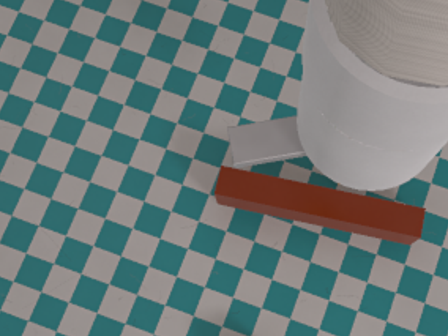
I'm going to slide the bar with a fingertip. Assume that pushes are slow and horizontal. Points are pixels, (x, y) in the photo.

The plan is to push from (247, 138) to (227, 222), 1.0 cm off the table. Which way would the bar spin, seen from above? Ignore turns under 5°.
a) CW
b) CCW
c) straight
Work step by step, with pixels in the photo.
In the photo, it goes mostly down.
The center of mass is at (317, 206).
The push's line passes left of the center of mass.
Pushing down, left of the center of mass, turns it counterclockwise.
Answer: b
